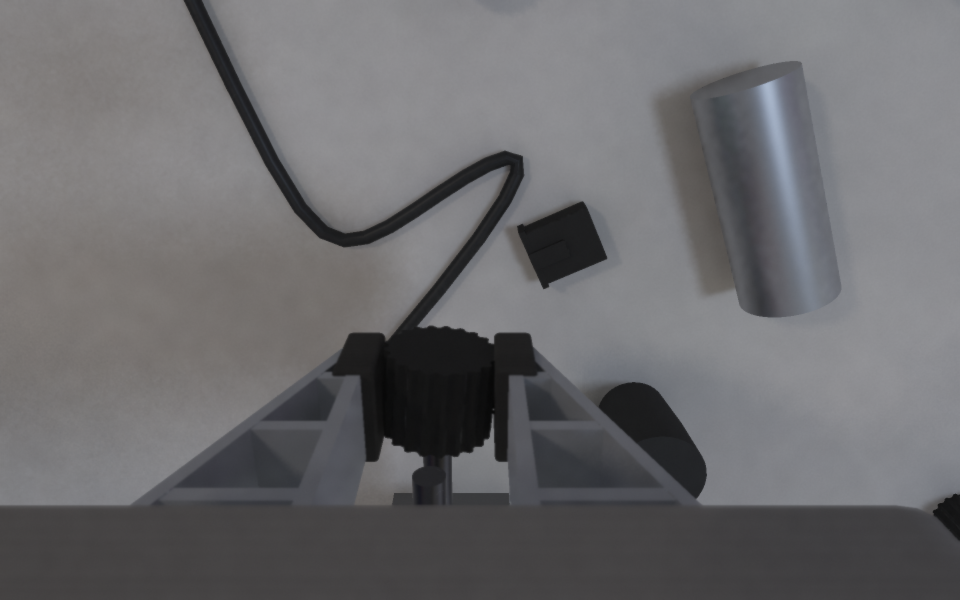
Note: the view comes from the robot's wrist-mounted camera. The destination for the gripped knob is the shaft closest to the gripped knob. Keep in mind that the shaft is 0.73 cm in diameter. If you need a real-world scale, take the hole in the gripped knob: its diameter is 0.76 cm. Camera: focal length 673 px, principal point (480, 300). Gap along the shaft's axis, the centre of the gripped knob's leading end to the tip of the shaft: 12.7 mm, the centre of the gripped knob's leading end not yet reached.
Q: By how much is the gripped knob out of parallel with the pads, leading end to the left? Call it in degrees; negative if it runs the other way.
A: 5

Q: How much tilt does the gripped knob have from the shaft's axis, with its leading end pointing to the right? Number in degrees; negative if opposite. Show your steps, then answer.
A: Leading end at (436, 426)
10 mm back along its center line: (439, 383)
If it were straight, that would be at (435, 383)
The difference has a component of 4.3 px to the right
At about 5.02 px/mm, that's 4.3 / 5.02 = 0.9 mm
Its rear end leans asin(0.9 / 10) = 5° that way, so its leading end points to the left
So: -5

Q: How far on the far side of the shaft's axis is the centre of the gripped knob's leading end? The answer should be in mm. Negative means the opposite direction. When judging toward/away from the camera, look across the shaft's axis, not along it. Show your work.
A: Leading end at (436, 426), shaft at (429, 476)
Gap along the axis ≈ 12.7 mm
Pushed straight on, it lands at (437, 477)
Its miss has a component of 2.2 px nearer to the camera
Scale that way ≈ 2.86 px/mm
Offset = 2.2 / 2.86 = 0.8 mm
So: -0.8
